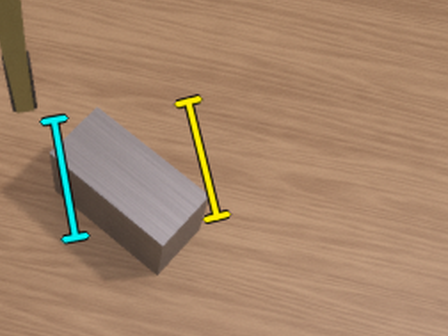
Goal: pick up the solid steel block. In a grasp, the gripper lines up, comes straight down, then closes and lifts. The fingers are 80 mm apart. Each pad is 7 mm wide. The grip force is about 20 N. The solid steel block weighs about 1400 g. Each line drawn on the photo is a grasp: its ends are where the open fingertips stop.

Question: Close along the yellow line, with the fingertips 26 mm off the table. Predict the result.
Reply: The fingers miss it, and close on air.
